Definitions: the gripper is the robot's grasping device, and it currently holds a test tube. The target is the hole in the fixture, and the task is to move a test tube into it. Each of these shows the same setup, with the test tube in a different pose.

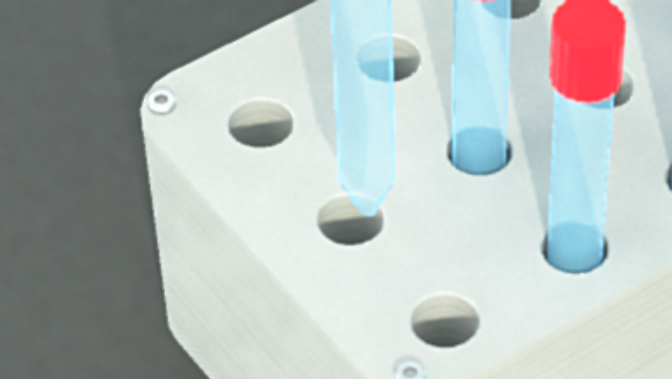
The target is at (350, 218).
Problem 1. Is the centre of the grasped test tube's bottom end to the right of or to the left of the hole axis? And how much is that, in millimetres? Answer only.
right, 3 mm
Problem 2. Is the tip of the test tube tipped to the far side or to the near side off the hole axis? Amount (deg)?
0°

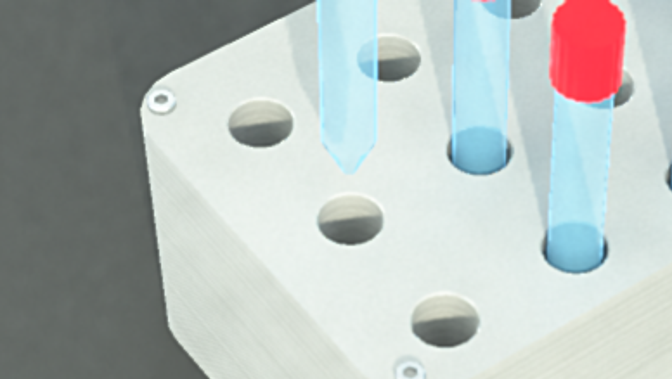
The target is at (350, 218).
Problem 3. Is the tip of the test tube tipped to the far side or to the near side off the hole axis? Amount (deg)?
far side, 1°

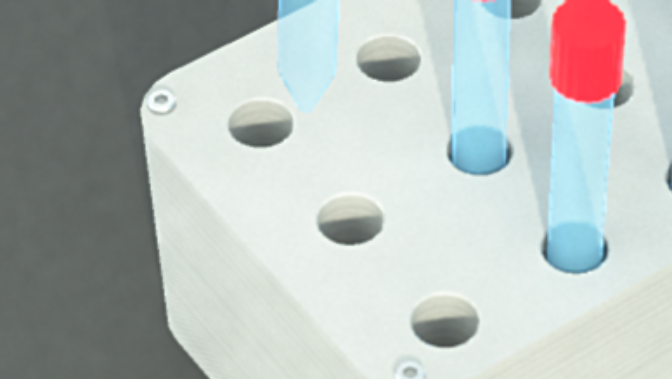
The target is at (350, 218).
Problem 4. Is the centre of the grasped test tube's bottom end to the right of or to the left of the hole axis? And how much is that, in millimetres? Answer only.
left, 6 mm
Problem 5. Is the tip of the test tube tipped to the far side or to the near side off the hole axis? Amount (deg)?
near side, 5°

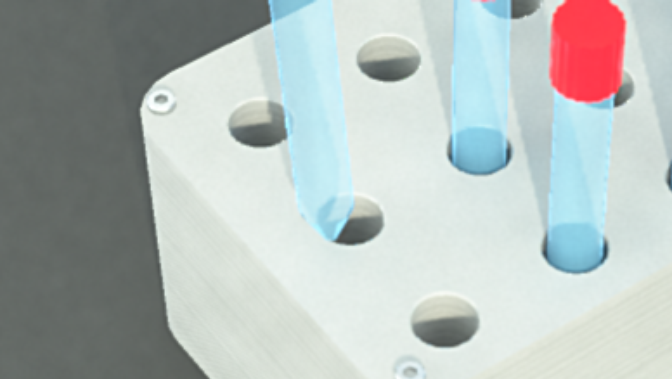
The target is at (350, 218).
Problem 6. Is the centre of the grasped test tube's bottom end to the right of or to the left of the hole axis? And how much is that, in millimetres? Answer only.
left, 3 mm
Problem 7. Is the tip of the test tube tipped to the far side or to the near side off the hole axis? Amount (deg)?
far side, 2°

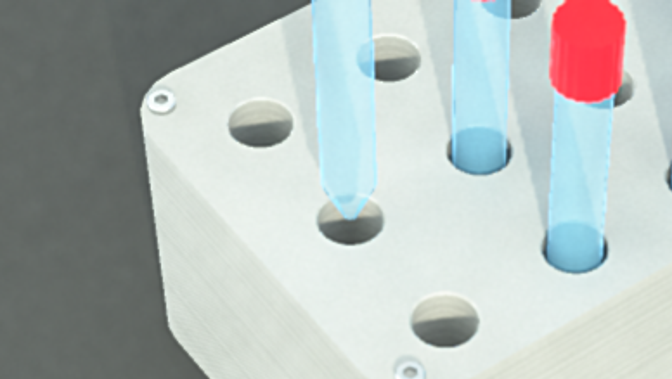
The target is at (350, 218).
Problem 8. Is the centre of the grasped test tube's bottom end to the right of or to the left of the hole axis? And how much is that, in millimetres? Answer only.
0 mm
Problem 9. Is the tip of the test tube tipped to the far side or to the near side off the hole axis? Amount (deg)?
0°

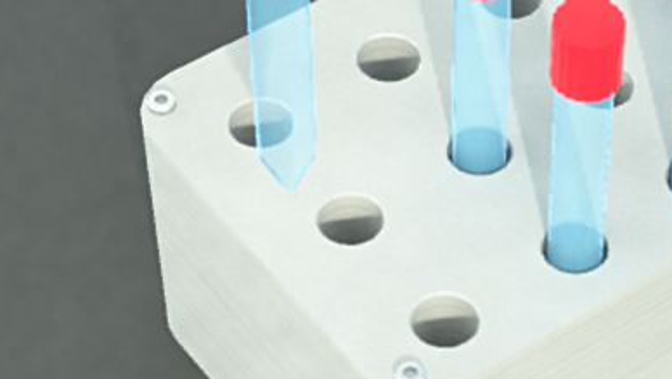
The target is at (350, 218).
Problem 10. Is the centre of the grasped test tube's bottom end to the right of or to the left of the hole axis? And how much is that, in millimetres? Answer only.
left, 9 mm
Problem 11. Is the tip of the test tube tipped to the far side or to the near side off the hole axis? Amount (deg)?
0°

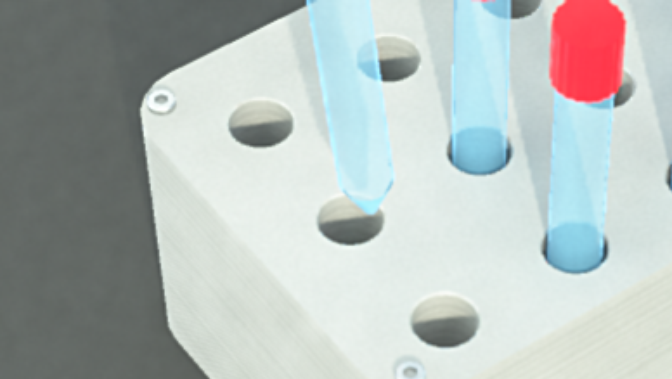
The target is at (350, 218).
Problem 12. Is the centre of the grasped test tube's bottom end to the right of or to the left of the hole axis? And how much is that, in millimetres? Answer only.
right, 3 mm
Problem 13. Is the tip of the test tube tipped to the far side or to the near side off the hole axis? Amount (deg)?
far side, 5°

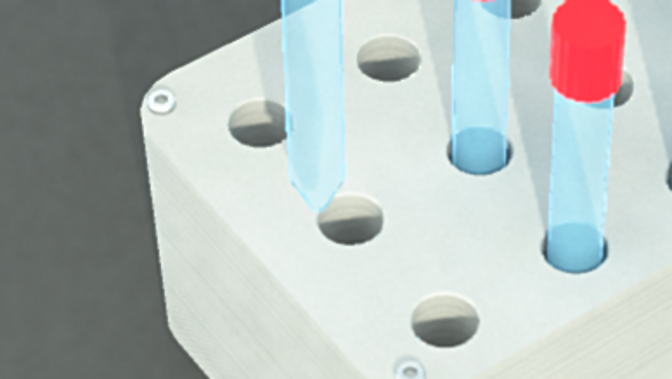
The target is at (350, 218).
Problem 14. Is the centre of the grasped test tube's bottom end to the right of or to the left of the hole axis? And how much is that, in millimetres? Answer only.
left, 5 mm
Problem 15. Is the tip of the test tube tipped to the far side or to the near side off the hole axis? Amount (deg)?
0°
